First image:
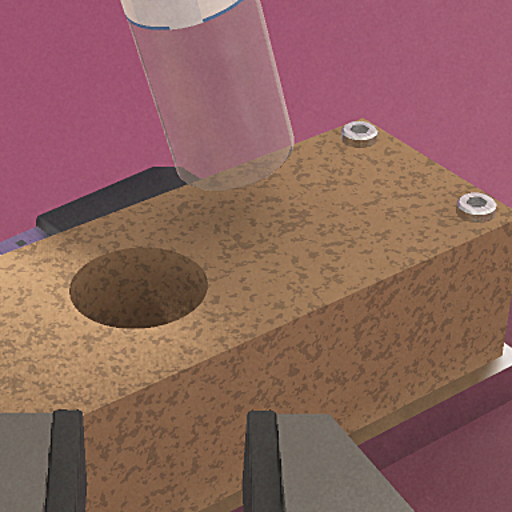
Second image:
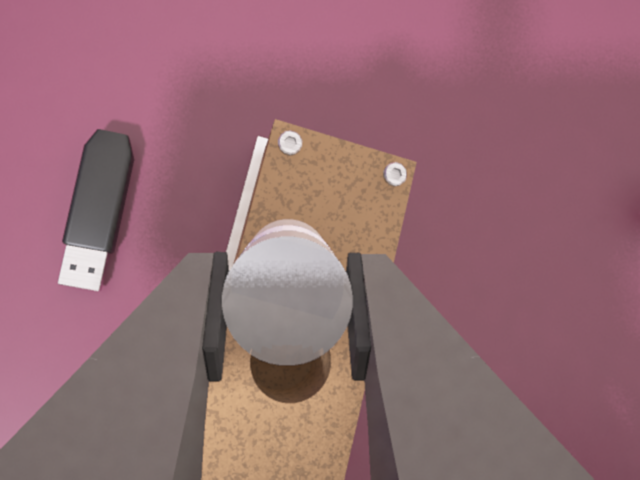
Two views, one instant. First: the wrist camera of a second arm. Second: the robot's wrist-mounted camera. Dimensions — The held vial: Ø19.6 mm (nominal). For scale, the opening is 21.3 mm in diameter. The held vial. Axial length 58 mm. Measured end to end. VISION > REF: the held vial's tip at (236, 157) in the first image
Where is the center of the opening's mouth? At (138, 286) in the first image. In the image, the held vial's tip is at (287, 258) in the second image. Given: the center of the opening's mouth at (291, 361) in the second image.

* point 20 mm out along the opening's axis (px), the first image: (129, 173)
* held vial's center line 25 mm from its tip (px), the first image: (196, 19)
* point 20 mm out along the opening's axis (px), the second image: (303, 369)
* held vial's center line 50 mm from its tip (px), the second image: (287, 292)
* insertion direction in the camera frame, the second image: [-0.18, 0.11, 0.98]
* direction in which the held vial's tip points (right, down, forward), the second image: [-0.05, -0.08, 1.00]
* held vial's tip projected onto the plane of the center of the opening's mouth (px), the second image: (282, 261)
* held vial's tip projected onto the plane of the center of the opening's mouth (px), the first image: (237, 210)
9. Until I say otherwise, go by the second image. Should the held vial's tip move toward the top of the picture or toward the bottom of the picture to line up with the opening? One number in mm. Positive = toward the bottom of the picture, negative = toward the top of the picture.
+26.0
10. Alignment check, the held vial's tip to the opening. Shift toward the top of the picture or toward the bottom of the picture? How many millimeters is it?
down, 26.0 mm
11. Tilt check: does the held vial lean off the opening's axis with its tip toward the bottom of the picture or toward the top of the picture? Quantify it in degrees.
up, 11°
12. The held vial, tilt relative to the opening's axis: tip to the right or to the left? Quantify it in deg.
right, 7°
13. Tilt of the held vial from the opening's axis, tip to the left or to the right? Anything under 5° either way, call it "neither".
right
